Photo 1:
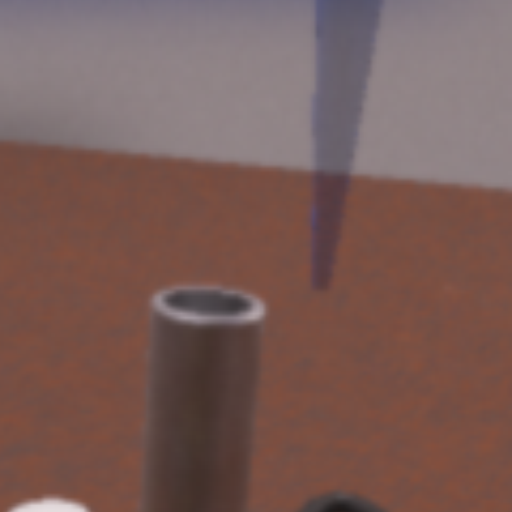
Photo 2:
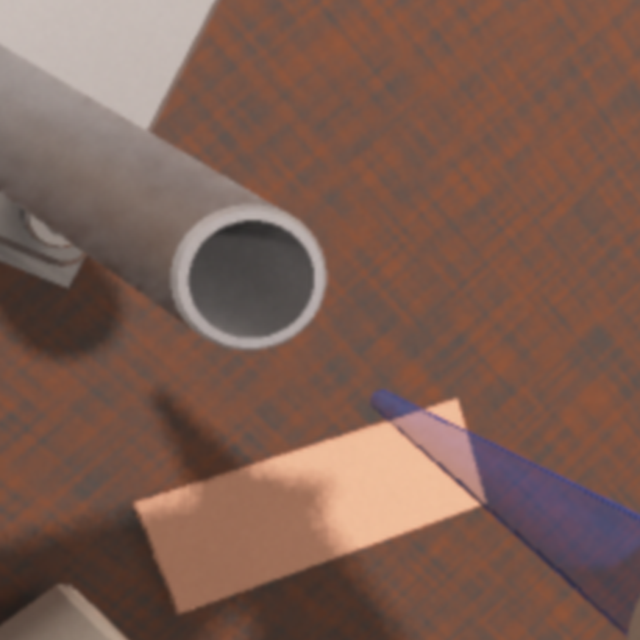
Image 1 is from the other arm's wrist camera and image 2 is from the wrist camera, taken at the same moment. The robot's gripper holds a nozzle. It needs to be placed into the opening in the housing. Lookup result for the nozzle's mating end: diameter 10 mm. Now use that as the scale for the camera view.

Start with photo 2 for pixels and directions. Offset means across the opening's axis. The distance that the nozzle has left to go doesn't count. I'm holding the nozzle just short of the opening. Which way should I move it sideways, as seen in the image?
Left.
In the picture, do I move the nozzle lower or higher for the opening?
Move it higher in the picture.
